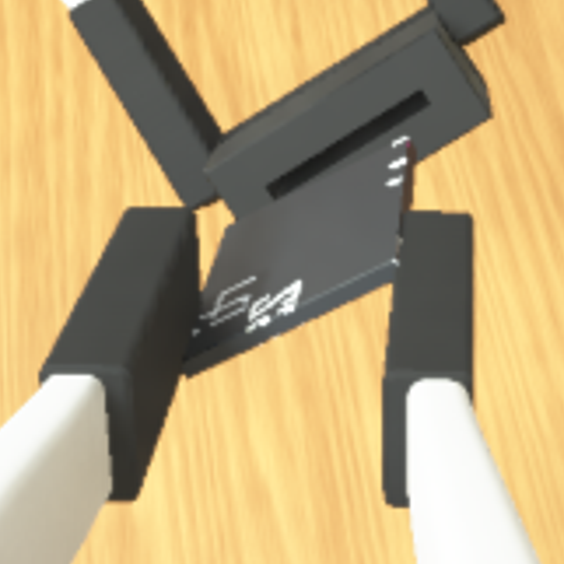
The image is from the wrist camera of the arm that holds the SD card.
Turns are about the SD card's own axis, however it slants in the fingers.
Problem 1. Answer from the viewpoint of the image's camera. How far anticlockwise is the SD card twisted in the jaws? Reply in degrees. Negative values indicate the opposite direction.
28.7
